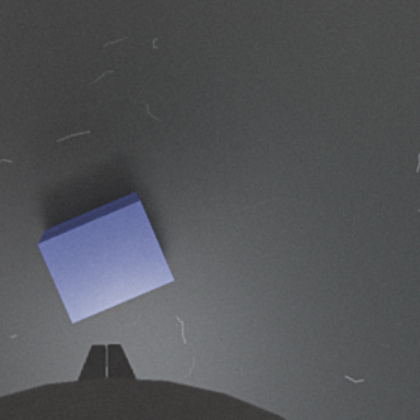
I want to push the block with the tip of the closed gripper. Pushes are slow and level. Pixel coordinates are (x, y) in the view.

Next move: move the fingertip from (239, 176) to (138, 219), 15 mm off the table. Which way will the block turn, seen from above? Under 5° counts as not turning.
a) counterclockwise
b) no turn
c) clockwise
a

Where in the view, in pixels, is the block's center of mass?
(105, 254)

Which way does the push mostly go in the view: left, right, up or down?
left
